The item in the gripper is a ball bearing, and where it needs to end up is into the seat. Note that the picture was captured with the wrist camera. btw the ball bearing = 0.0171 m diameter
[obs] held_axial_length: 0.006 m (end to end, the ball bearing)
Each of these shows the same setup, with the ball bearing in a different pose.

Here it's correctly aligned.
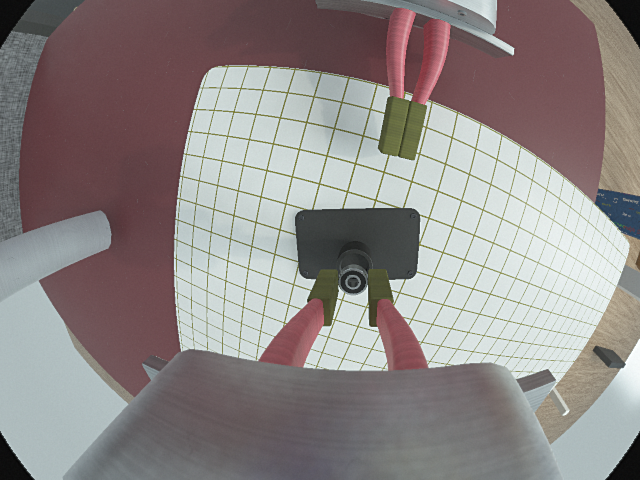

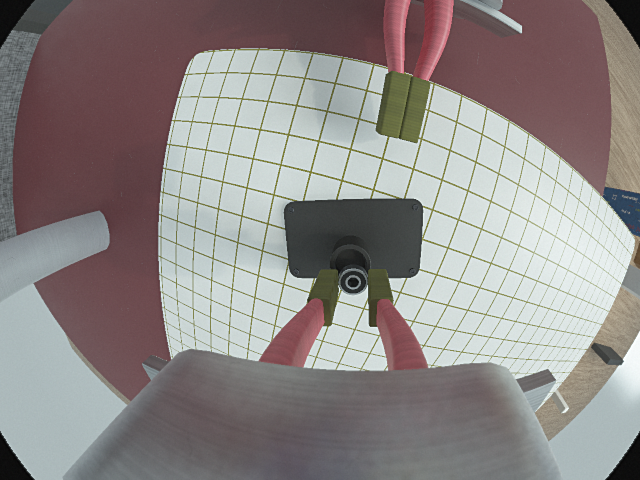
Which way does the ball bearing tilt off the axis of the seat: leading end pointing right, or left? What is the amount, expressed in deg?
left, 1.5 degrees
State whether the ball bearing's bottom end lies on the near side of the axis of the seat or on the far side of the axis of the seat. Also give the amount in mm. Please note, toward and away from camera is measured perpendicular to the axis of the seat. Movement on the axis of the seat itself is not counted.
far side, 7.7 mm
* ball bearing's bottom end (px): [353, 277]
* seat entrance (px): [350, 264]
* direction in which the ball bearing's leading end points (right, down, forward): [0.13, -0.28, 0.95]

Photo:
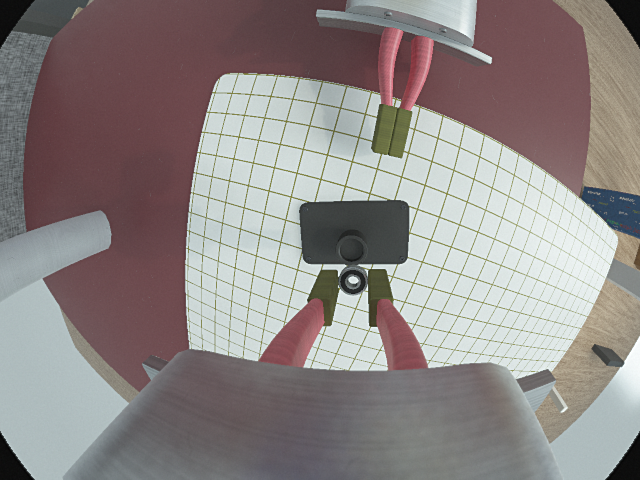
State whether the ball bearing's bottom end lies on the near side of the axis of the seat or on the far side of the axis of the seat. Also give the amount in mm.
far side, 3.5 mm
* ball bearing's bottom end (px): [353, 278]
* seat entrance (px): [351, 251]
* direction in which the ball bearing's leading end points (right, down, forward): [0.20, -0.16, 0.97]

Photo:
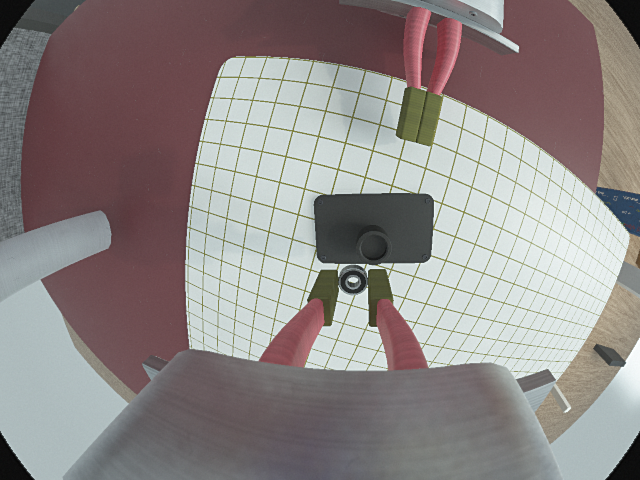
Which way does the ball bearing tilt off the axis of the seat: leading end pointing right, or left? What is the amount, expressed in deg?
left, 2.1 degrees
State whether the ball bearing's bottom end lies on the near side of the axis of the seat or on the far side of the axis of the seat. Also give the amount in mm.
far side, 9.6 mm
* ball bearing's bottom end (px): [353, 277]
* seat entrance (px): [374, 248]
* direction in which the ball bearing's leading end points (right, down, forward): [0.13, -0.25, 0.96]

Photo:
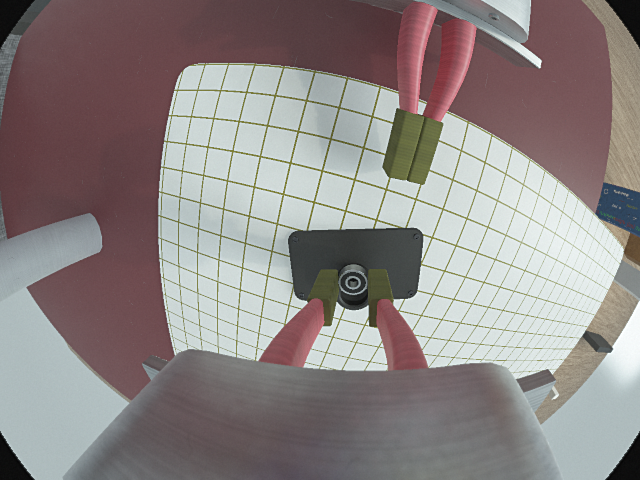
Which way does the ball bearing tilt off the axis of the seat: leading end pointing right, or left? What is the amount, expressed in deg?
right, 3.4 degrees
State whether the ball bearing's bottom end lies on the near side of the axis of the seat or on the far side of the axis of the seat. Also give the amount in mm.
near side, 14.0 mm
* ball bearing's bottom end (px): [353, 277]
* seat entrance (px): [354, 295]
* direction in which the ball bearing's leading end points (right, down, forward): [0.16, -0.38, 0.91]

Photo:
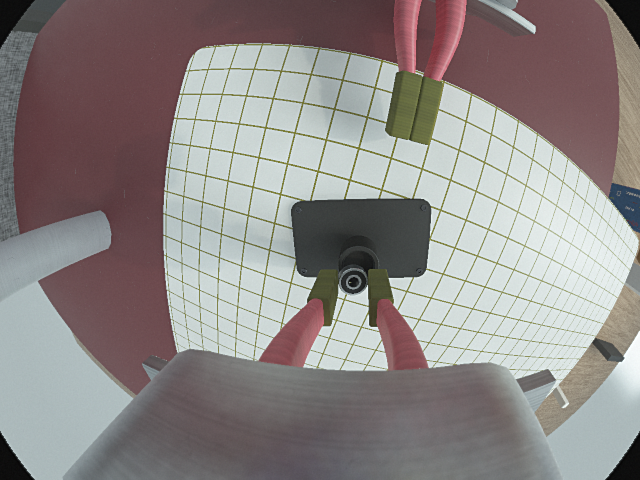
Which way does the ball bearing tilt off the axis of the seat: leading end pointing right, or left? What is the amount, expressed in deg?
left, 8.9 degrees
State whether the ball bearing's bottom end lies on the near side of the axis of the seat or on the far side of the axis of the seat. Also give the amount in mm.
far side, 7.2 mm
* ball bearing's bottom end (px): [352, 278]
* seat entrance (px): [358, 266]
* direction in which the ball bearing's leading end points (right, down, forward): [0.01, -0.24, 0.97]

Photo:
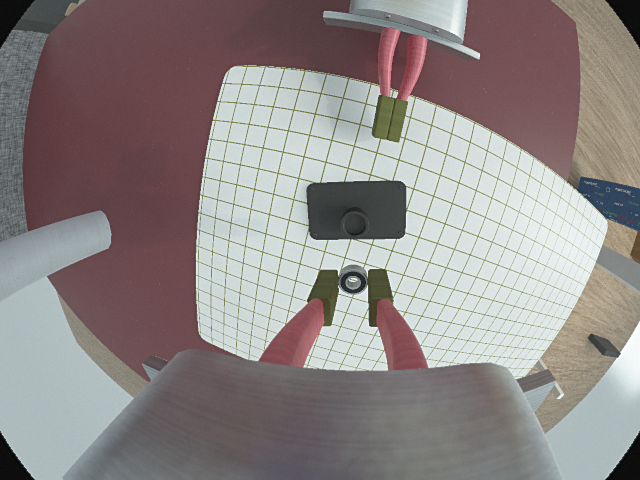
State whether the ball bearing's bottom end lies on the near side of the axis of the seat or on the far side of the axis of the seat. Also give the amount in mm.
far side, 14.4 mm
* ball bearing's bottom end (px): [353, 277]
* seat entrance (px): [354, 225]
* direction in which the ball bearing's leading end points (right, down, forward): [0.15, -0.35, 0.92]

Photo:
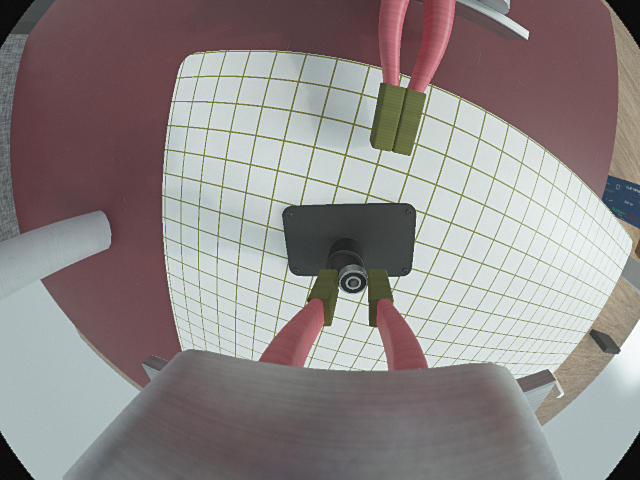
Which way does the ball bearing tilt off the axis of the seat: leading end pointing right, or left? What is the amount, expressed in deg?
left, 5.8 degrees
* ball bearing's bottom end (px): [352, 276]
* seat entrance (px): [344, 268]
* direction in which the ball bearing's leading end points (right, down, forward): [0.06, -0.43, 0.90]
